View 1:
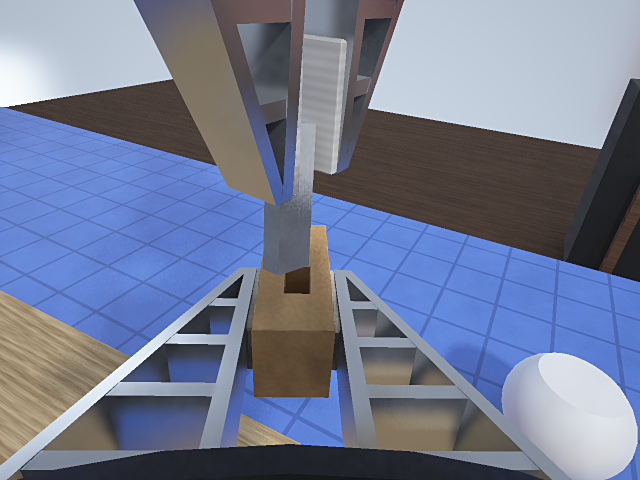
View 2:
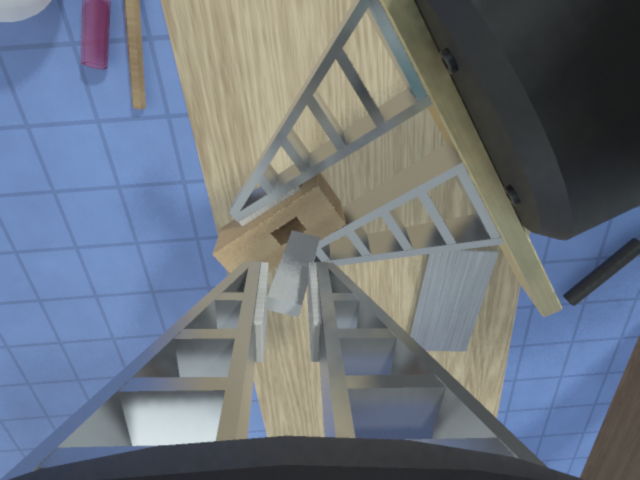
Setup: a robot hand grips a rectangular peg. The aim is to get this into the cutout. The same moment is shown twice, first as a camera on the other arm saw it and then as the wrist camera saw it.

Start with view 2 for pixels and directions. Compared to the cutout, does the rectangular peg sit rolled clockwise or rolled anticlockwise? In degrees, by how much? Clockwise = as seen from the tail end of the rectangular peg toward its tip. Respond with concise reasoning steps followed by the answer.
Across its tip, its midline runs from (290, 236) to (318, 242)
Matched to the cutout, that would run from (293, 244) to (316, 234)
So it's rolled about 45° clockwise
Answer: 45° clockwise
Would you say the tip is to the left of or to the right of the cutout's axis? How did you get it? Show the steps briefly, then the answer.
Tip at (304, 239), cutout at (288, 231)
Gap along the axis ≈ 5.1 mm
Pushed straight in, it lands at (304, 230)
Its miss has a component of 15.4 px to the right
Scale that way ≈ 3.85 px/mm
Offset = 15.4 / 3.85 = 4.0 mm
Answer: Right
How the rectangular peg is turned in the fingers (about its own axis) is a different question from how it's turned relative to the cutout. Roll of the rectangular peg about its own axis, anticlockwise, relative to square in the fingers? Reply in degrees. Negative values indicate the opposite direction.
-7
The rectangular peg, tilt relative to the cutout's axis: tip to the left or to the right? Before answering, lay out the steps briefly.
Tip at (304, 239)
20 mm back along its center line: (287, 294)
If it were straight, that would be at (307, 285)
The difference has a component of 20.3 px to the left
At about 4.8 px/mm, that's 20.3 / 4.8 = 4.2 mm
Its tail end leans asin(4.2 / 20) = 12° that way, so its tip points to the right
Answer: Right
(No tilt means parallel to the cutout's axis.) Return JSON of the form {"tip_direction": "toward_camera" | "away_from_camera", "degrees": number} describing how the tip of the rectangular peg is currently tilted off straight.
{"tip_direction": "toward_camera", "degrees": 8}
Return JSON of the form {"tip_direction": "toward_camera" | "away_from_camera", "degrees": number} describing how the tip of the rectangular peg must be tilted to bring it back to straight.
{"tip_direction": "away_from_camera", "degrees": 8}
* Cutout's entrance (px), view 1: (297, 279)
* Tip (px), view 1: (286, 267)
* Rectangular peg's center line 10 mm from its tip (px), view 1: (288, 209)
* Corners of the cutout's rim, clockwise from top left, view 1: (285, 265), (310, 266), (310, 293), (283, 292)
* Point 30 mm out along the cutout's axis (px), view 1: (303, 114)
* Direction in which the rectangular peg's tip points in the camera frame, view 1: [-0.06, 0.95, 0.29]
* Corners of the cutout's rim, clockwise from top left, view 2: (270, 233), (296, 216), (306, 230), (281, 246)
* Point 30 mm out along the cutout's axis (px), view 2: (287, 301)
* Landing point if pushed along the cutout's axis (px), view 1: (285, 290)
